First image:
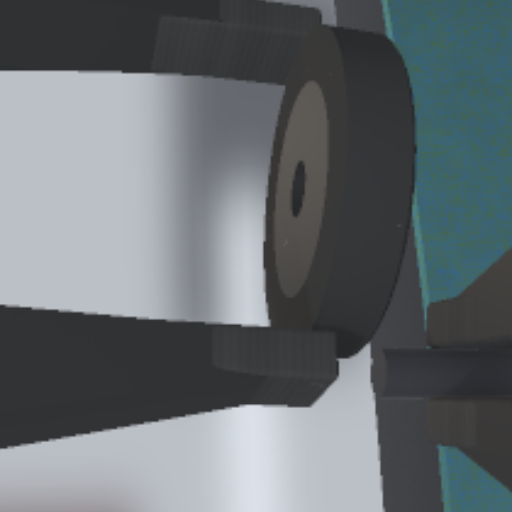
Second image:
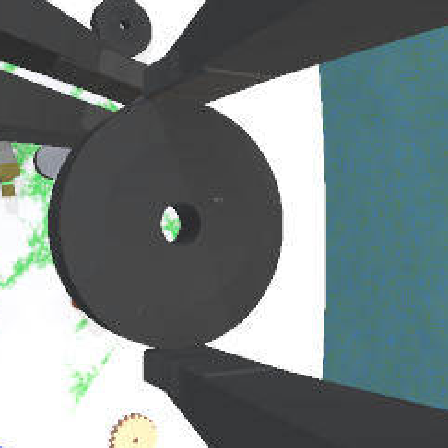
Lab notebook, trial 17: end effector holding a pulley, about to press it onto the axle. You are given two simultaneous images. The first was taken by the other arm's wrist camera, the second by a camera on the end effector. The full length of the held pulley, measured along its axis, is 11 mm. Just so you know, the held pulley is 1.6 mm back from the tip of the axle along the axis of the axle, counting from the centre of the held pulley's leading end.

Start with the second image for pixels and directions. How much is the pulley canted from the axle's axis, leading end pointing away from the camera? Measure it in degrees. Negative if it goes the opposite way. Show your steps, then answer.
If it were straight, the pulley would be seen about 27° from end-on
It's seen about 25° from end-on
Its back end leans 27 - 25 = 2° nearer to the camera, so its leading end points further from the camera
So: 2
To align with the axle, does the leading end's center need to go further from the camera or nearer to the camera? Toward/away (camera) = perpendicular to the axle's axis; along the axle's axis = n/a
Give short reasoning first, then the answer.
The second image: leading end at (161, 224), axle at (167, 100)
The first image: leading end at (357, 195), axle at (378, 372)
Let g be the gap along the axis, d the offset away from the second image's camera, and s the offset downward in the second image
s ≈ 28.4 mm
In the second image it looks -14.8 mm out along the axis: 0.51 g + 0.85 d - 0.15 s = -14.8
In the first image it looks 3.5 mm out along the axis: 0.95 g + 0.26 d + 0.19 s = 3.5
Solving: g = 1.7 mm, d = -13.4 mm
So: further
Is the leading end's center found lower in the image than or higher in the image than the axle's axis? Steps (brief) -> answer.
Leading end at (161, 224), axle at (167, 100)
Gap along the axis ≈ 1.6 mm
Pushed straight on, it lands at (158, 224)
Its miss has a component of 115.5 px toward the bottom of the picture
Scale that way ≈ 4.06 px/mm
Offset = 115.5 / 4.06 = 28.4 mm
So: lower
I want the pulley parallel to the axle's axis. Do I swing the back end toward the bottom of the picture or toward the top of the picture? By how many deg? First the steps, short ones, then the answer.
Leading end at (161, 224)
10 mm back along its center line: (180, 223)
If it were straight, that would be at (180, 221)
The difference has a component of 1.6 px toward the bottom of the picture
At about 4.4 px/mm, that's 1.6 / 4.4 = 0.4 mm
Its back end leans asin(0.4 / 10) = 2° that way, so its leading end points toward the top of the picture
So: up, 2 degrees
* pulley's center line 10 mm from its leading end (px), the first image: (302, 189)
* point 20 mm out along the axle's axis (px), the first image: (259, 372)
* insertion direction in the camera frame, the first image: [0.98, 0.01, 0.21]
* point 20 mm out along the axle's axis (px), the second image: (207, 80)
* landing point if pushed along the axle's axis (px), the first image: (366, 196)
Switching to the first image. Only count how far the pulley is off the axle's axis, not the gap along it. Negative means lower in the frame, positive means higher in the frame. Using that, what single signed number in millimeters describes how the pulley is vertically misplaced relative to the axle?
+29.9 mm
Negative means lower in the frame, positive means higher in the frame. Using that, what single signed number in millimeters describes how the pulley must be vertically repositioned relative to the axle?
-29.9 mm
